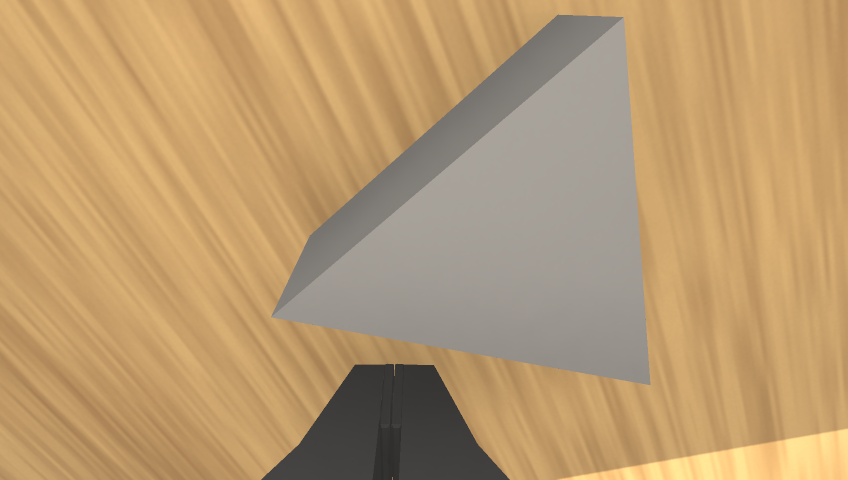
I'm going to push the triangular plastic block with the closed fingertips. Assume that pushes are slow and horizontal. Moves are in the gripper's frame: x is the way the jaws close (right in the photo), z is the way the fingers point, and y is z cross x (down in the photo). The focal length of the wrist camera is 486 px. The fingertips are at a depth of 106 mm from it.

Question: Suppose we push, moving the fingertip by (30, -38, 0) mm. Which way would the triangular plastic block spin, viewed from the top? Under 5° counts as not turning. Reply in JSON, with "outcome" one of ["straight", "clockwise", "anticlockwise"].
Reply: {"outcome": "anticlockwise"}
